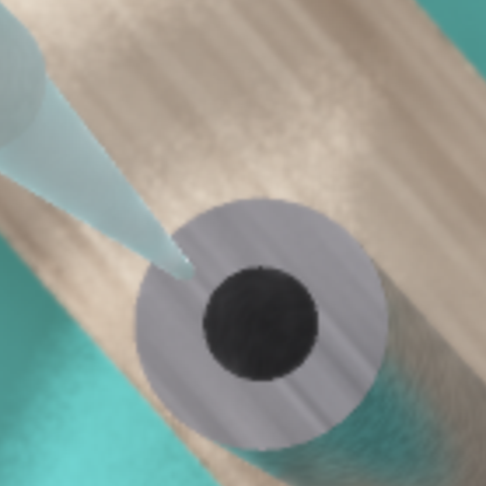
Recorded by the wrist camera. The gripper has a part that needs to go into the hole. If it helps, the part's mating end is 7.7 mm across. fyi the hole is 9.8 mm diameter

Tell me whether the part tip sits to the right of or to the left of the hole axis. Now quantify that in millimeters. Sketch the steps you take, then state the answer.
Leading end at (184, 271), hole at (261, 323)
Gap along the axis ≈ 9.9 mm
Pushed straight in, it lands at (226, 304)
Its miss has a component of 34.7 px left
Scale that way ≈ 11.82 px/mm
Offset = 34.7 / 11.82 = 2.9 mm
Answer: Left, 2.9 mm
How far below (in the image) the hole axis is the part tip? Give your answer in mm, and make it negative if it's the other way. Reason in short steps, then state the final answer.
Leading end at (184, 271), hole at (261, 323)
Gap along the axis ≈ 9.9 mm
Pushed straight in, it lands at (226, 304)
Its miss has a component of 19.5 px toward the top of the picture
Scale that way ≈ 11.75 px/mm
Offset = 19.5 / 11.75 = 1.7 mm
Answer: -1.7
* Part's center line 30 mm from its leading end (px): (24, 128)
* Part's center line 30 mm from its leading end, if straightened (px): (20, 140)
